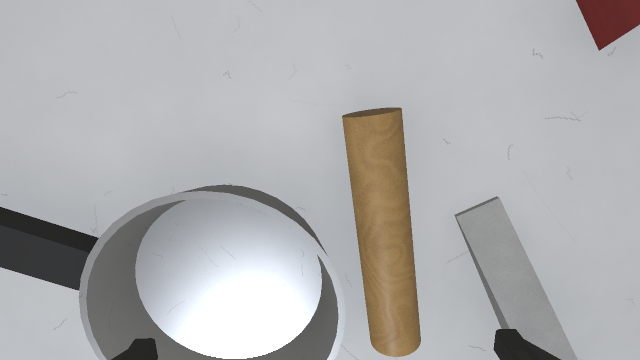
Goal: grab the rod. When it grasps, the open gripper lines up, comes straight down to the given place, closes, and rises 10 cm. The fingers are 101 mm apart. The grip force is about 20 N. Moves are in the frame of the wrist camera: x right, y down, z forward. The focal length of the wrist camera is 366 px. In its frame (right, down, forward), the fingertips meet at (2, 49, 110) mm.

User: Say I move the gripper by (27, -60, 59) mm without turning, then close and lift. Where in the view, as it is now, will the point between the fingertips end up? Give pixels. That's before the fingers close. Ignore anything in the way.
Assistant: (381, 156)

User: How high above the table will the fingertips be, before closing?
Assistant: 25 mm

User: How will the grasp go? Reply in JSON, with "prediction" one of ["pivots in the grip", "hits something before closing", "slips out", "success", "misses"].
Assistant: {"prediction": "slips out"}
